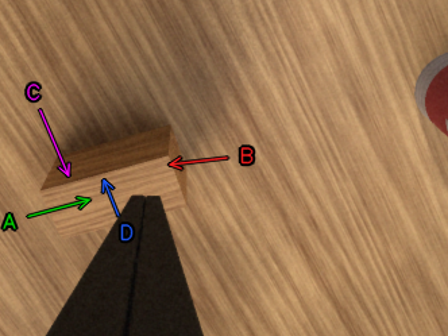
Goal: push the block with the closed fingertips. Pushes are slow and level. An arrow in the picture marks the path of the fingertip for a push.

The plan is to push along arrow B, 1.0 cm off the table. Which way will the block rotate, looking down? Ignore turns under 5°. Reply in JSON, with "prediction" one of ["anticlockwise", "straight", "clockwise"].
{"prediction": "straight"}
